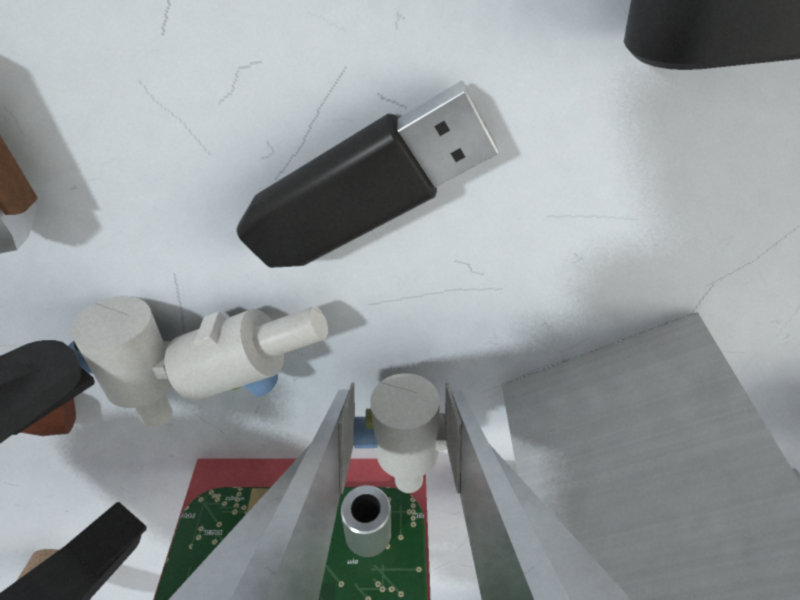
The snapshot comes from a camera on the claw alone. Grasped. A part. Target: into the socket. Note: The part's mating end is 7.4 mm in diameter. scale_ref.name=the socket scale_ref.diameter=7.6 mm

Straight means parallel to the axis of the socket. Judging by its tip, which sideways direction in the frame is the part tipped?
Right
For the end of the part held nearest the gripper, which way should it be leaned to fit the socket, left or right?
right
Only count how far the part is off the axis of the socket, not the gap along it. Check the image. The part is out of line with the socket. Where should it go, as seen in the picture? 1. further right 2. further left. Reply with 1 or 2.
2
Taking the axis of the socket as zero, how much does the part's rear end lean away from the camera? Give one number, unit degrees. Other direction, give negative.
2
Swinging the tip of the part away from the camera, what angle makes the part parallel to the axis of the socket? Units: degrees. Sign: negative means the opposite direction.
2
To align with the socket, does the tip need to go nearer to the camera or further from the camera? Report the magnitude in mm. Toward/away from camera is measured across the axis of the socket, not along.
nearer, 6.7 mm
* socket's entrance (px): (365, 508)
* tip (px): (408, 480)
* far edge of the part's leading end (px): (408, 467)
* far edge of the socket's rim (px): (365, 493)
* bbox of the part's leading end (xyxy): [395, 467, 422, 493]
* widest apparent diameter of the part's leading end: 28 px
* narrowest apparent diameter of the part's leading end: 26 px
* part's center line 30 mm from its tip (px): (405, 411)
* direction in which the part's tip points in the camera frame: [0.04, 0.75, 0.66]
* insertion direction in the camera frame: [0.00, 0.73, 0.68]
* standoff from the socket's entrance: 0.3 mm
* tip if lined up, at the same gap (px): (365, 507)
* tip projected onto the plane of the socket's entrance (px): (408, 481)
